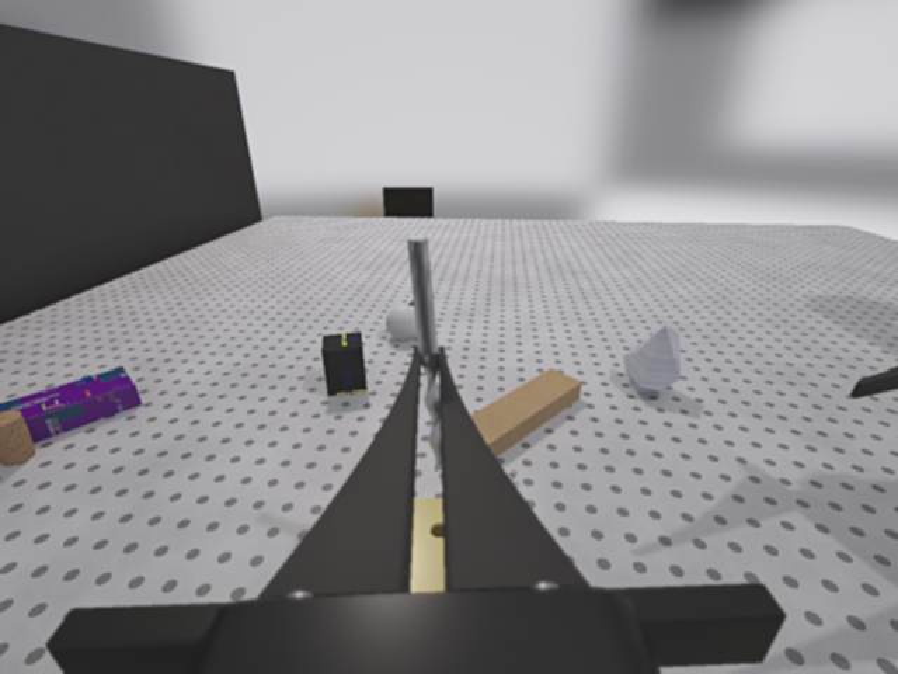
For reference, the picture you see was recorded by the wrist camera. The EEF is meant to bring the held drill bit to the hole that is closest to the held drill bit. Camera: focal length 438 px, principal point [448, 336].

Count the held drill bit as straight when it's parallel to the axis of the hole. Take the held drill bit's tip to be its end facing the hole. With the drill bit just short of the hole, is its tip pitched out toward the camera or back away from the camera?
Out toward the camera
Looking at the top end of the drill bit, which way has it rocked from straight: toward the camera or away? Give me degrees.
Away from the camera, 4°
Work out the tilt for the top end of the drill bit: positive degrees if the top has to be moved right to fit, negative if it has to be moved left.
+4°
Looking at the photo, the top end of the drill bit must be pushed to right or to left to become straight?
right
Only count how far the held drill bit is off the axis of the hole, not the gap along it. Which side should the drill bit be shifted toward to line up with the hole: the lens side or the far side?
the far side
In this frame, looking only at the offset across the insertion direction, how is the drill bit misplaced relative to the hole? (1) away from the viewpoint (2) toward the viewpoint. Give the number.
2
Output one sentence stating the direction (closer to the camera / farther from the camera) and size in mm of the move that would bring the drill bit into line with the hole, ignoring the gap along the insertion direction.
Move it 5.7 mm farther from the camera.
